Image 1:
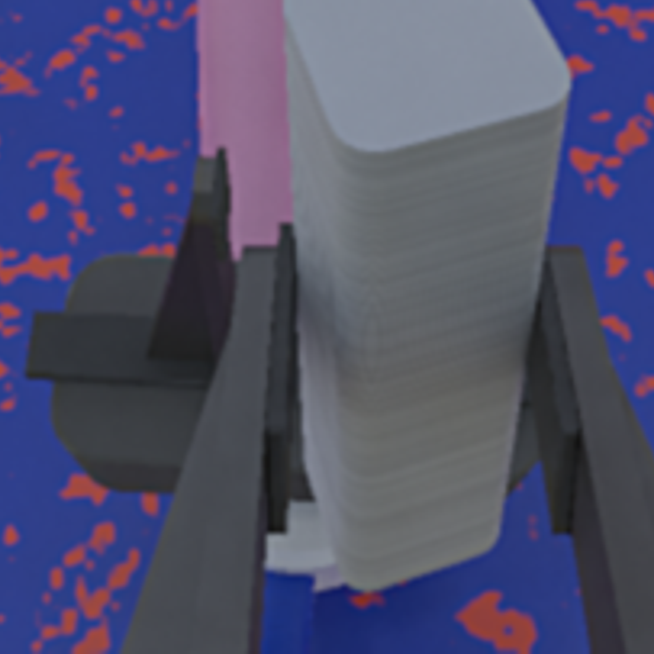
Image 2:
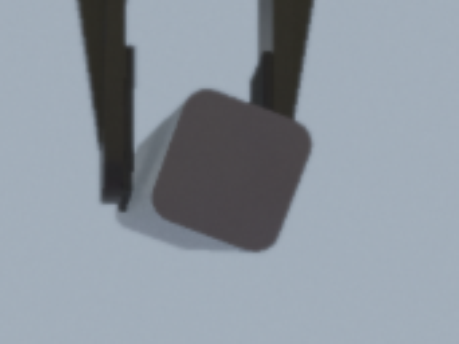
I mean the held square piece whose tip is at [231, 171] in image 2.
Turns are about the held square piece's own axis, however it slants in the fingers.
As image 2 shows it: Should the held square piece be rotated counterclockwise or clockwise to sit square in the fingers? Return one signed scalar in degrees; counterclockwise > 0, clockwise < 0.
18.0
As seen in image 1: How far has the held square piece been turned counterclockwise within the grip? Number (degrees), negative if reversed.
18.0
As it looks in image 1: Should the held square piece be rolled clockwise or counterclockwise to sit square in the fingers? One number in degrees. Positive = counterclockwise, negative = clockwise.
-18.0
